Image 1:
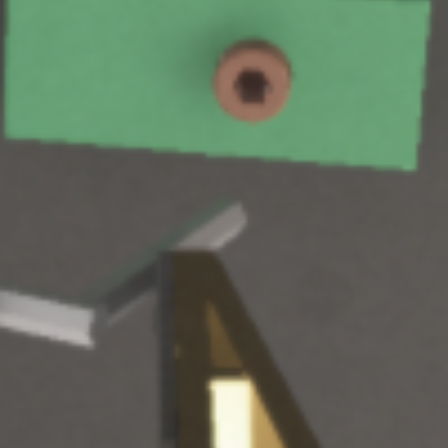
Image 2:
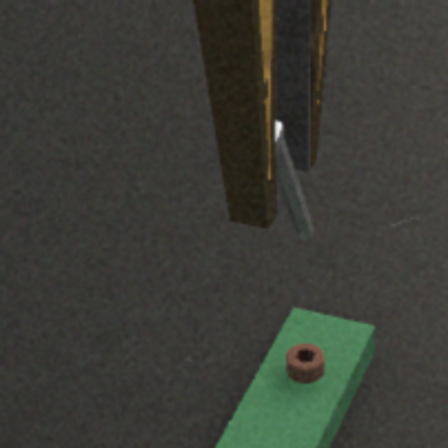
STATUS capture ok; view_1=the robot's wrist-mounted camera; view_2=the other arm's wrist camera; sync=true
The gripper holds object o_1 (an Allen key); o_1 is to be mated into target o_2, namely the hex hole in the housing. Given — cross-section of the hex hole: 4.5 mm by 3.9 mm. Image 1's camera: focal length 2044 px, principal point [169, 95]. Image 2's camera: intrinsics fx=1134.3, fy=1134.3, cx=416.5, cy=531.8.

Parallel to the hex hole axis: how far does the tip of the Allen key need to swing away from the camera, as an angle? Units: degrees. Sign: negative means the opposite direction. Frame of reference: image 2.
-18

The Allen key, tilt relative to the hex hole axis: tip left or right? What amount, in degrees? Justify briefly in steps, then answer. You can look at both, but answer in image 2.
Tip at [305, 232]
20 mm back along its center line: [284, 170]
If it were straight, that would be at [300, 144]
The difference has a component of 17.7 px left
At about 5.44 px/mm, that's 17.7 / 5.44 = 3.3 mm
Its back end leans asin(3.3 / 20) = 9° that way, so its tip points right
So: right, 9°

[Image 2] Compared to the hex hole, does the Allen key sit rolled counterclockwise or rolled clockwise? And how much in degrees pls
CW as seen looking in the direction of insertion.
Hard to tell from this view: probably between 3° clockwise and 29° counterclockwise. I'd look again from closer, or from another side.

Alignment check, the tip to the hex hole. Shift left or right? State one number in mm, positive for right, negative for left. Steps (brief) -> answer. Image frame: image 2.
Tip at [305, 232], hex hole at [304, 355]
Gap along the axis ≈ 33.5 mm
Pushed straight in, it lands at [313, 354]
Its miss has a component of 8.8 px right
Scale that way ≈ 4.49 px/mm
Offset = 8.8 / 4.49 = 2.0 mm
So: -2.0
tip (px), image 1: [230, 215]
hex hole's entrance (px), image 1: [251, 87]
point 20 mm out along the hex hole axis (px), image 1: [235, 148]
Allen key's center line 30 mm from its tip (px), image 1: [79, 320]
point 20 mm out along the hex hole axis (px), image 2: [299, 285]
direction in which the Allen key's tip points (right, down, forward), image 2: [0.11, 0.32, 0.94]
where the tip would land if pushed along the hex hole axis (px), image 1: [256, 102]

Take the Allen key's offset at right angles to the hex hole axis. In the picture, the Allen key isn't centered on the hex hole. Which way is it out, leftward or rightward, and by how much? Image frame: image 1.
Rightward, 1.1 mm

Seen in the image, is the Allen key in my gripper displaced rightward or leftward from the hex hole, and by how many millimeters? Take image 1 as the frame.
Rightward, 1.1 mm
